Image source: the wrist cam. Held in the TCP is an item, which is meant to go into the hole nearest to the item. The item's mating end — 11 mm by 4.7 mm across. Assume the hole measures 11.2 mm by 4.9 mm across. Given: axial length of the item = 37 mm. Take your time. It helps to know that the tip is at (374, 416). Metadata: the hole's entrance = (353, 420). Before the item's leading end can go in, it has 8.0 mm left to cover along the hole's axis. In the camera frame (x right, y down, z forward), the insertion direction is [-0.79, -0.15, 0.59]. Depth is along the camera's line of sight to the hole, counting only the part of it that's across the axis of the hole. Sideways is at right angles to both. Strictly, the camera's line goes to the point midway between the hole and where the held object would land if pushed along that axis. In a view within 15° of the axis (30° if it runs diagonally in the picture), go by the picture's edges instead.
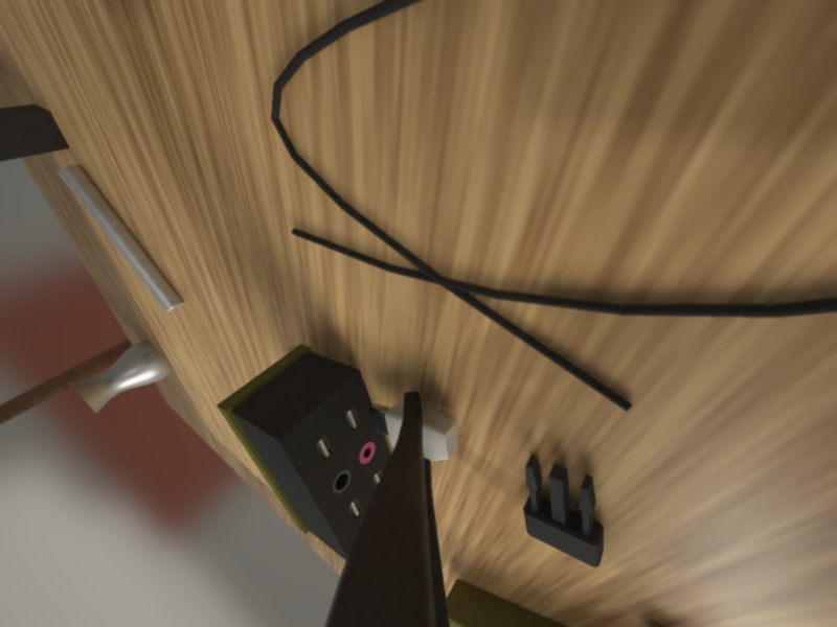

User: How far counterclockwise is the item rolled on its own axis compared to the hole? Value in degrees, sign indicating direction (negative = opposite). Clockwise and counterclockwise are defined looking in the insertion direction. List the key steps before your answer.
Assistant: Across its tip, its midline runs from (372, 404) to (377, 428)
Matched to the hole, that would run from (370, 406) to (379, 426)
So it's rolled about 13° clockwise
Answer: -13
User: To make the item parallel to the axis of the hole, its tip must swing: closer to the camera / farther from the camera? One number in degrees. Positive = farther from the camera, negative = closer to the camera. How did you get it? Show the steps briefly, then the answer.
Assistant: Tip at (374, 416)
30 mm back along its center line: (435, 436)
If it were straight, that would be at (436, 443)
The difference has a component of 2.6 px closer to the camera
At about 1.37 px/mm, that's 2.6 / 1.37 = 1.9 mm
Its tail end leans asin(1.9 / 30) = 4° that way, so its tip points farther from the camera
Answer: -4
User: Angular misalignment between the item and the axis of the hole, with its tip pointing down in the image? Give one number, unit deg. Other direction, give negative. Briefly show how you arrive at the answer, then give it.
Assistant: Tip at (374, 416)
30 mm back along its center line: (435, 436)
If it were straight, that would be at (436, 443)
The difference has a component of 5.9 px up in the image
At about 2.95 px/mm, that's 5.9 / 2.95 = 2.0 mm
Its tail end leans asin(2.0 / 30) = 4° that way, so its tip points down in the image
Answer: 4
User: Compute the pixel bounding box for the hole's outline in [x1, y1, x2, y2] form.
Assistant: [346, 408, 360, 432]
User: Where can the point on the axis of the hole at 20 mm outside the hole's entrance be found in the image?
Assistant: (390, 437)
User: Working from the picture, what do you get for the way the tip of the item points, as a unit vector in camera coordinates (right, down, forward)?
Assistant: [-0.78, -0.07, 0.62]
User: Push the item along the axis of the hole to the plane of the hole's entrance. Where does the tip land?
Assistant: (360, 410)
